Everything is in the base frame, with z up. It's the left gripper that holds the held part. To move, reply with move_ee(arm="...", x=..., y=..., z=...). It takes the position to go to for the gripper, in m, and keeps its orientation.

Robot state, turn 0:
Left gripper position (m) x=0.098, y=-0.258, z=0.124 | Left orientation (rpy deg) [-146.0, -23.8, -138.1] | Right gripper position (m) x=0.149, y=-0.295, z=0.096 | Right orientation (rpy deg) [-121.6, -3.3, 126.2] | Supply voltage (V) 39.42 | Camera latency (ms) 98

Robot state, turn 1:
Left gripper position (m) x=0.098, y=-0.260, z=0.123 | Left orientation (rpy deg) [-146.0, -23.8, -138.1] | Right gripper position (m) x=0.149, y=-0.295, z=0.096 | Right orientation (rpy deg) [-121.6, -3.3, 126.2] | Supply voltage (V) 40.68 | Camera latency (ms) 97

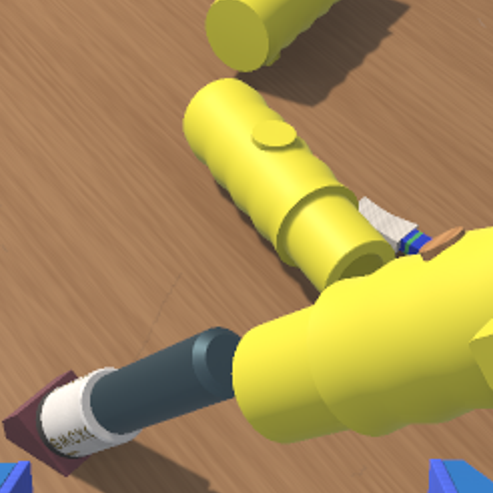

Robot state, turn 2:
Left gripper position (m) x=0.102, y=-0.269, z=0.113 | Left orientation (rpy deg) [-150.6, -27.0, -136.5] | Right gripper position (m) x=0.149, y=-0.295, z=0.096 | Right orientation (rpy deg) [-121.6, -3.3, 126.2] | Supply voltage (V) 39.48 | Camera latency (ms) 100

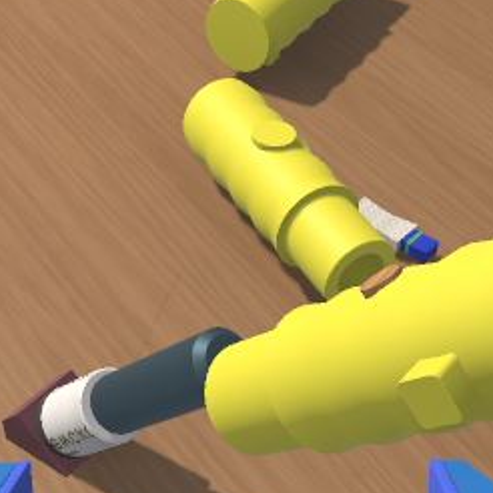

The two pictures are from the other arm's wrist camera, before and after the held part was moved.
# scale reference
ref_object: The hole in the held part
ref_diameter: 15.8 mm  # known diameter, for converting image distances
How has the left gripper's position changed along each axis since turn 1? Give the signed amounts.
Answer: x=0.004, y=-0.009, z=-0.010
